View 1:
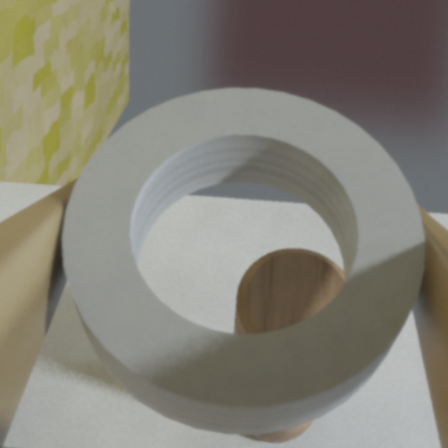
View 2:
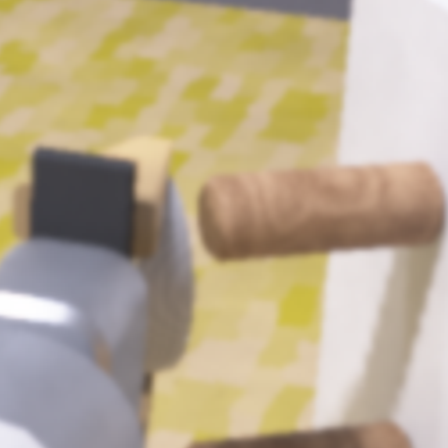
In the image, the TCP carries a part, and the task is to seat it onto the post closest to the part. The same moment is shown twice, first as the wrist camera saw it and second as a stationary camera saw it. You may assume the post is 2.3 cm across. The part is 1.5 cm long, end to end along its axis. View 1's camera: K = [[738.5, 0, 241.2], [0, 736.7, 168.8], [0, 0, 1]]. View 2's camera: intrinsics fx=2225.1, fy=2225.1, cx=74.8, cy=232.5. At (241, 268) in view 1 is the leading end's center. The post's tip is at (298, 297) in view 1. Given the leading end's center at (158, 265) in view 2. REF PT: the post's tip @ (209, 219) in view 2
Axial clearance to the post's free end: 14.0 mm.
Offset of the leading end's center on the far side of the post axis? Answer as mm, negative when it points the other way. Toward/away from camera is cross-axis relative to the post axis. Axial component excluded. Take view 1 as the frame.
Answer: -3.0

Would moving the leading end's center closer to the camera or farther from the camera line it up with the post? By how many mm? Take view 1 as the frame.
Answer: 3.0 mm farther

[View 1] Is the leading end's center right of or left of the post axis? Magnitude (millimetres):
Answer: 10.7 mm left

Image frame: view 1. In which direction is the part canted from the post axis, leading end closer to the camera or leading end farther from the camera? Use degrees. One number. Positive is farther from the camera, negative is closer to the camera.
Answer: 0
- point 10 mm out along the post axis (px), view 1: (303, 273)
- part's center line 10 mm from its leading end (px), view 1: (243, 239)
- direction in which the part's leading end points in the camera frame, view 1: [-0.04, 0.56, 0.83]
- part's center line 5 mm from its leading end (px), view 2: (139, 266)
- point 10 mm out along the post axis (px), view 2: (173, 222)
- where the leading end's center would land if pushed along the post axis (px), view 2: (209, 260)
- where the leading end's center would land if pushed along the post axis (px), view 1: (238, 302)
